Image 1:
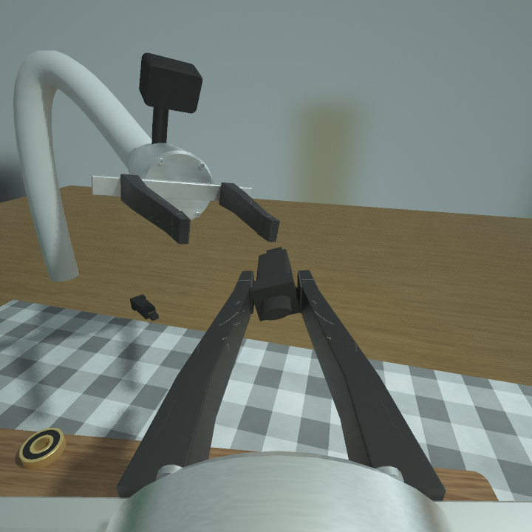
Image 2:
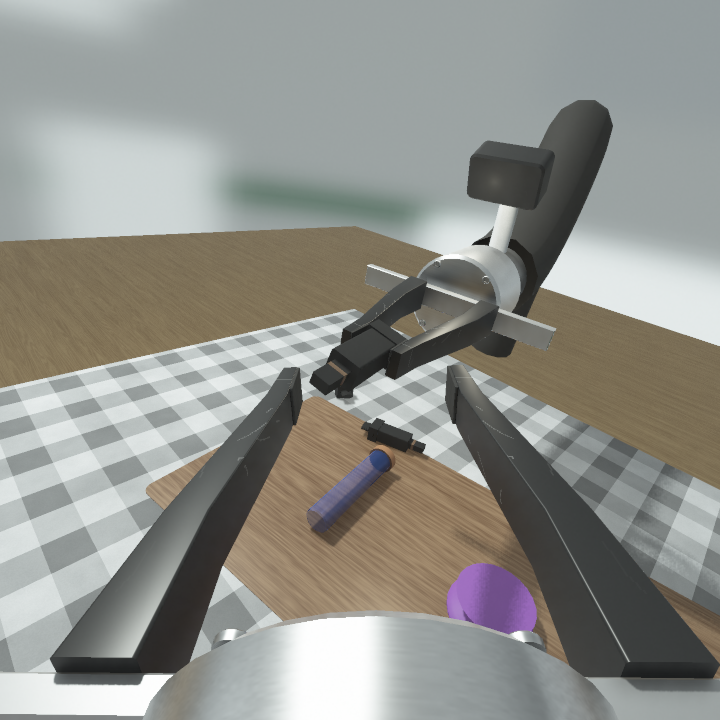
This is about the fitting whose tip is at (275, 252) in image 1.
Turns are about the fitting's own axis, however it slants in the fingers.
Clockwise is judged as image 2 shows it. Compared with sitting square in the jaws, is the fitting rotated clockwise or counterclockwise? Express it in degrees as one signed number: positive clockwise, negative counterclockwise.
+14

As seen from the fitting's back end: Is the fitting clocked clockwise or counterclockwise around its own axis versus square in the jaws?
Counterclockwise

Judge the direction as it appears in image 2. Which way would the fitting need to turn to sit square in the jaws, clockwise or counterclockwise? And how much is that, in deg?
14° counterclockwise

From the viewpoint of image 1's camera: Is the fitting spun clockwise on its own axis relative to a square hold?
No
